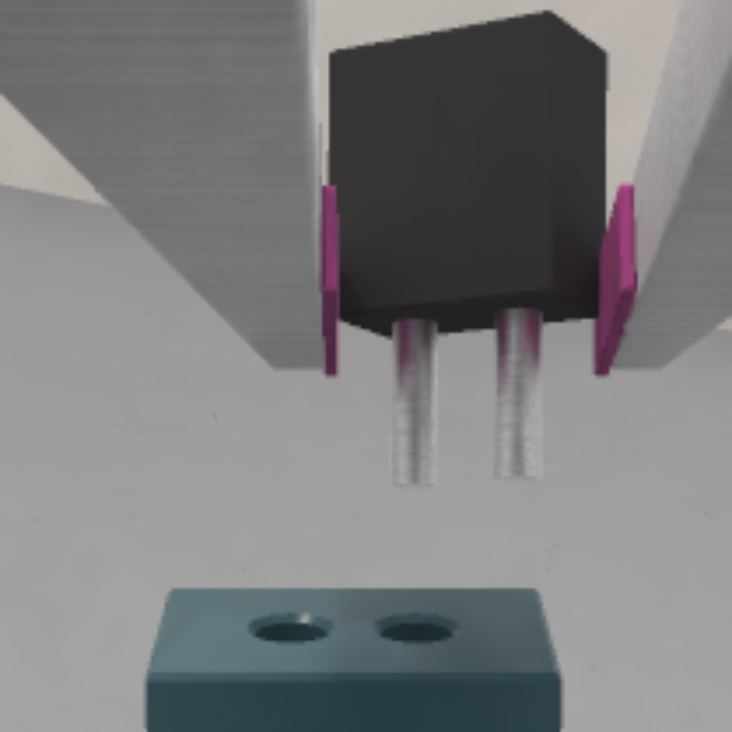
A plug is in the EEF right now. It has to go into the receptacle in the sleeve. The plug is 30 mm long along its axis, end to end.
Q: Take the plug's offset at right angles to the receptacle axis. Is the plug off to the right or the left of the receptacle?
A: It's off to the right.

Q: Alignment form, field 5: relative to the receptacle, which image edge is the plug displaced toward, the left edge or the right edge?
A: Right edge

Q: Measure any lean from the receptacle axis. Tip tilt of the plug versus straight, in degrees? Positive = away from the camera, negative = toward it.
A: -22.6°

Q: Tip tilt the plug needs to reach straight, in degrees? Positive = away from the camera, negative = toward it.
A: +22.6°

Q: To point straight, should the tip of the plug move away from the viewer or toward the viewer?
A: away

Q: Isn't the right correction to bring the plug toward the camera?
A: Yes
